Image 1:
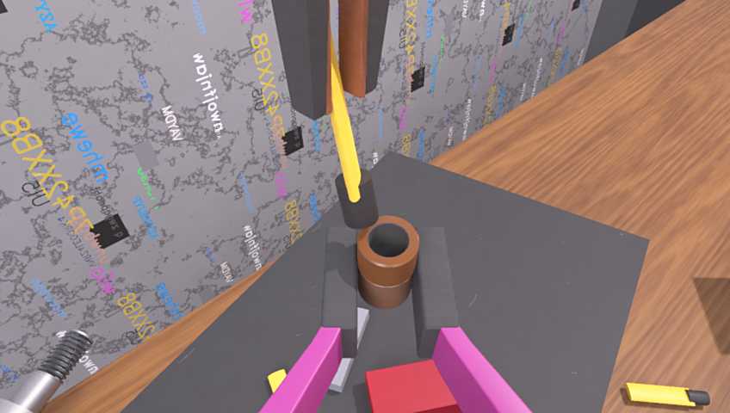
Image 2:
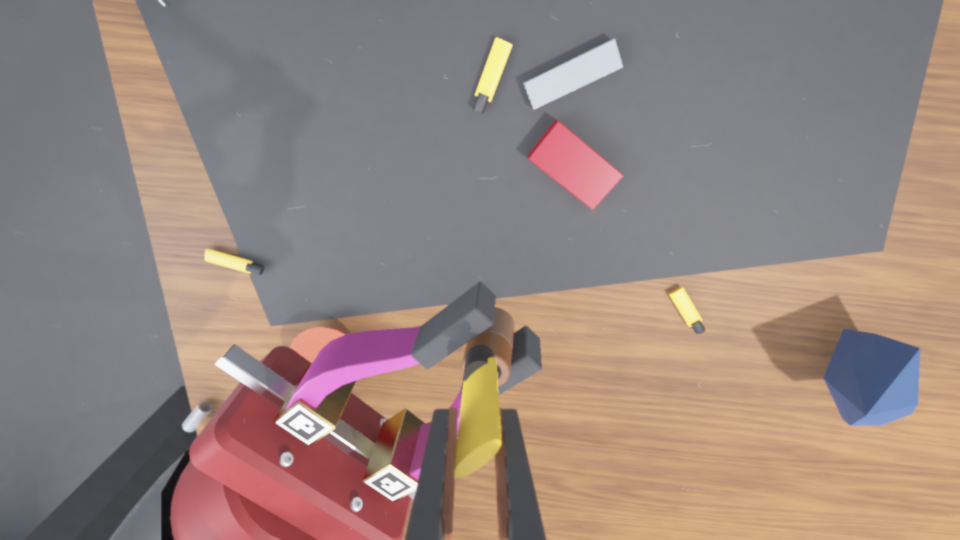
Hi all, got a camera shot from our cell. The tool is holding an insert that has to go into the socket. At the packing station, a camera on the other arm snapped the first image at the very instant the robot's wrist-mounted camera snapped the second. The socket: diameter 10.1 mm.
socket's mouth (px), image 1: [388, 239]
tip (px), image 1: [361, 219]
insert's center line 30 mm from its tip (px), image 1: [337, 106]
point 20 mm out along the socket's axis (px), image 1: [393, 187]
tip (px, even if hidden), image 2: [480, 357]
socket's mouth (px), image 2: [485, 371]
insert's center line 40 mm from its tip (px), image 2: [477, 436]
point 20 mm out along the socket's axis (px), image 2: [476, 424]
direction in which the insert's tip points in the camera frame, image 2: [0.02, -0.21, 0.98]
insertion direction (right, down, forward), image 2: [0.14, -0.53, 0.83]
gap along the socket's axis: 2 mm
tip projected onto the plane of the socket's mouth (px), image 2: [481, 352]
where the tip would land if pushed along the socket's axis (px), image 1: [361, 224]
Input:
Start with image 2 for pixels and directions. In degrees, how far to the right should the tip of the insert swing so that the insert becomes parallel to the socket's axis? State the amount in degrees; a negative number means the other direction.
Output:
4
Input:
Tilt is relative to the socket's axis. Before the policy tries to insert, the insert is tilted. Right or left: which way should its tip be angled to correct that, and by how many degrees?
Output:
Right, 4 degrees
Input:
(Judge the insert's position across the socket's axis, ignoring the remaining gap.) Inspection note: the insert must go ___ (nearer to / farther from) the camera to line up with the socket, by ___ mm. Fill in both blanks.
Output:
Farther from, 8 mm
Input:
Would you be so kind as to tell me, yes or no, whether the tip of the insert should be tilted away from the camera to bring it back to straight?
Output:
No
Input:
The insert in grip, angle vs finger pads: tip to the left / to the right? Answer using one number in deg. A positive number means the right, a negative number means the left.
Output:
1
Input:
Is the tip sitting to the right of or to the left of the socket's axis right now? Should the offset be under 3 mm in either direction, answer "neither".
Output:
neither
